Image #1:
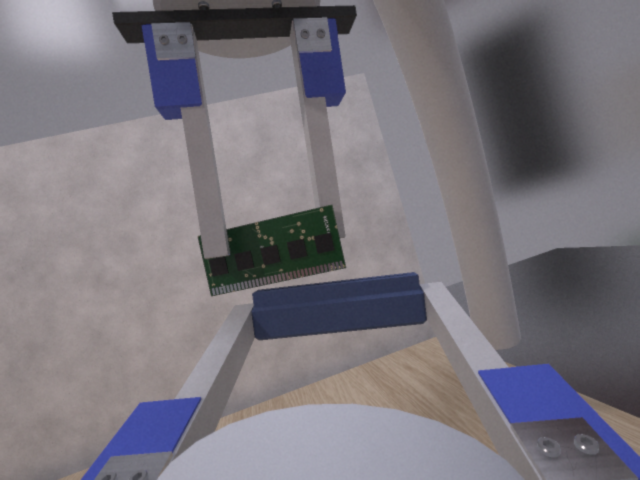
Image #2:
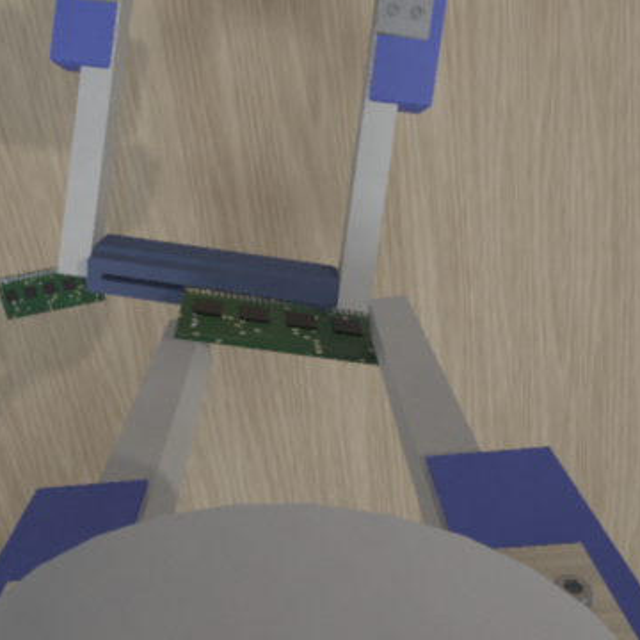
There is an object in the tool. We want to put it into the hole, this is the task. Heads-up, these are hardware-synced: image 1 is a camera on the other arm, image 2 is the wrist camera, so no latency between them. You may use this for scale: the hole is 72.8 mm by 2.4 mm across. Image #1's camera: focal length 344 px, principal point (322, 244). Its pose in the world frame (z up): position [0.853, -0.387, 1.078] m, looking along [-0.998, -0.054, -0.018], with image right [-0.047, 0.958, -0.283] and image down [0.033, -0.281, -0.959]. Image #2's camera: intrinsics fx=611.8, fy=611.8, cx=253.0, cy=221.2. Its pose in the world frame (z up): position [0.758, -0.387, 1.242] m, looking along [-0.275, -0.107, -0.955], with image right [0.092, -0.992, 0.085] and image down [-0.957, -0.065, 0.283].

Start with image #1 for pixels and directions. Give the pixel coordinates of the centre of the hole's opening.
(334, 282)
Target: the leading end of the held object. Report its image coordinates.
(277, 282)
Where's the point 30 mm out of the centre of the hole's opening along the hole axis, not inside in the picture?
(326, 224)
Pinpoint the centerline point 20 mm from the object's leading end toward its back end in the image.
(268, 244)
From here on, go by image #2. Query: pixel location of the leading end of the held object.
(296, 304)
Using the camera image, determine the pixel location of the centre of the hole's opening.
(209, 292)
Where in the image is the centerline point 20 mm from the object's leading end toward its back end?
(301, 332)
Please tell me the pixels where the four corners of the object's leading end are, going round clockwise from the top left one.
(189, 287), (400, 316), (399, 321), (189, 291)
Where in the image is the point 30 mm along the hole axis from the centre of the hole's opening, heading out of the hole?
(193, 332)
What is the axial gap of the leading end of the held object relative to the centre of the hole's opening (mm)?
4
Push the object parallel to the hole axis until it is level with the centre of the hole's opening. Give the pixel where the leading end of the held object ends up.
(296, 300)
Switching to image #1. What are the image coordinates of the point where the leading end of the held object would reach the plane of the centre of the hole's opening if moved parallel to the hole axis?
(278, 289)
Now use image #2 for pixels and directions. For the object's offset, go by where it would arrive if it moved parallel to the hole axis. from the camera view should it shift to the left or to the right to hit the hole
to the left
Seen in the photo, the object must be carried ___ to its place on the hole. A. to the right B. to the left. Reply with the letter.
B
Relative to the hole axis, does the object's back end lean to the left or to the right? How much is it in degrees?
5° right
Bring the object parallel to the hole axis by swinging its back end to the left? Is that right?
yes
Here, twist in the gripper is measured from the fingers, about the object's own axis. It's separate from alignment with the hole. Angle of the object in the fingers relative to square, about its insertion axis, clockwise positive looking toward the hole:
+17°
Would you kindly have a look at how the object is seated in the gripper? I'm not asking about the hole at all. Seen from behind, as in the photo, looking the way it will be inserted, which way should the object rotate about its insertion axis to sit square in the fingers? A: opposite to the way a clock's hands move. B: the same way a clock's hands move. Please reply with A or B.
A
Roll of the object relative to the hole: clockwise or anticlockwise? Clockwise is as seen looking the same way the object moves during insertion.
clockwise
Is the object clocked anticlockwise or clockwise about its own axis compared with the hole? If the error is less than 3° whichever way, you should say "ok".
ok
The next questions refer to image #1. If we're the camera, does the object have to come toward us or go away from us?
toward us
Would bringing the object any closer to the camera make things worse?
No
